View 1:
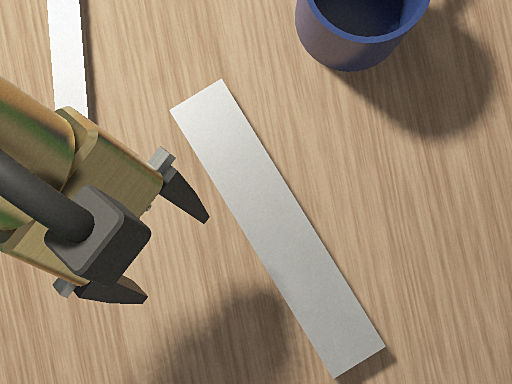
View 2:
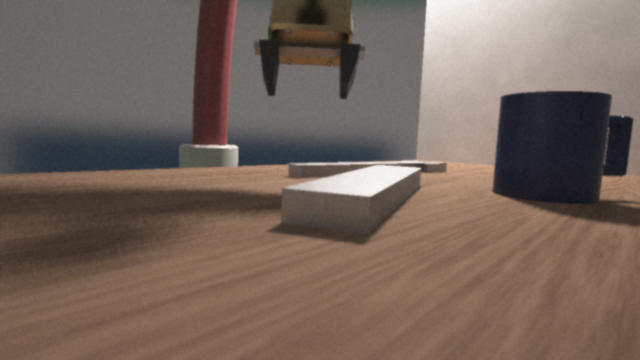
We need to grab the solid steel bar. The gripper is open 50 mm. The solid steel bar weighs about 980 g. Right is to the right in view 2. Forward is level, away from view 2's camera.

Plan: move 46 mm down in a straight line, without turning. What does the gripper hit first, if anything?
Nothing
